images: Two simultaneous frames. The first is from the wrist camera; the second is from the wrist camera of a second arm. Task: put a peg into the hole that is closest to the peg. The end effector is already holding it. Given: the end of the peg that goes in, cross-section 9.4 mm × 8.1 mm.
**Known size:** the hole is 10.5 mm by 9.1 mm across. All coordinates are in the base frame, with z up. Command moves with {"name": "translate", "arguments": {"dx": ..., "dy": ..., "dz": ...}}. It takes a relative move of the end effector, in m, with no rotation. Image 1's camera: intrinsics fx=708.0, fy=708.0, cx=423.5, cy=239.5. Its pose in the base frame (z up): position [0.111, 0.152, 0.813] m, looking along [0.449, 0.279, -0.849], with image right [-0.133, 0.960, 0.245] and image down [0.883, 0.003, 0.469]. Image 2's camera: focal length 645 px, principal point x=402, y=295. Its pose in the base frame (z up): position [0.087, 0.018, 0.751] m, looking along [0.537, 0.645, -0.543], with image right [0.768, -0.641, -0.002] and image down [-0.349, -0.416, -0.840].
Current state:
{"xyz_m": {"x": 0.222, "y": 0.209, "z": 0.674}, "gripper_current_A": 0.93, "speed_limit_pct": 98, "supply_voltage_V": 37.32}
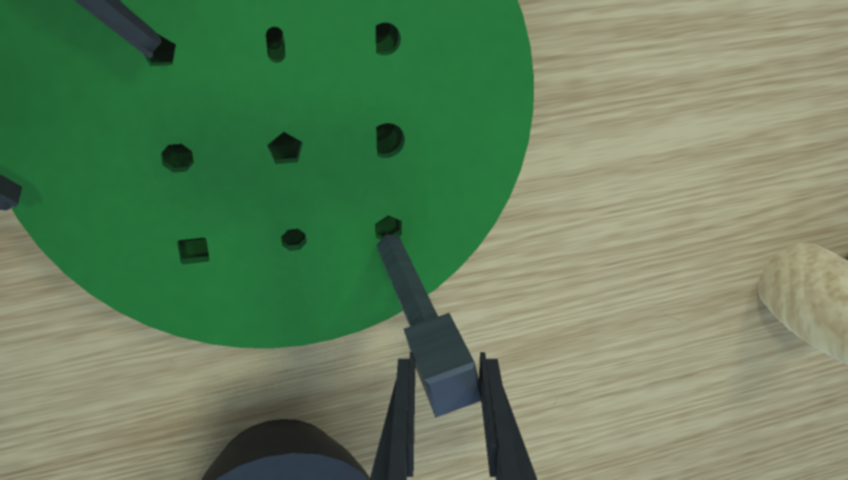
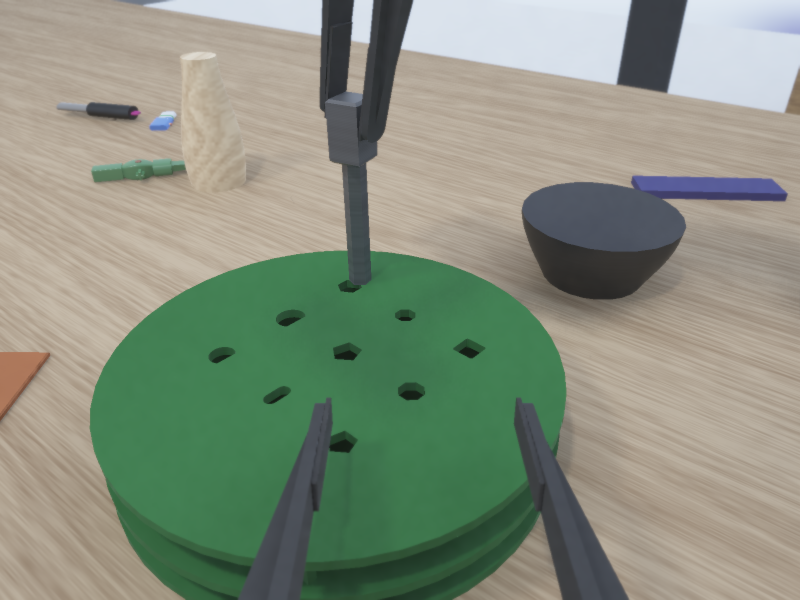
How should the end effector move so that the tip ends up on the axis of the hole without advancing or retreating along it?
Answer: {"name": "translate", "arguments": {"dx": -0.006, "dy": -0.001, "dz": 0.000}}
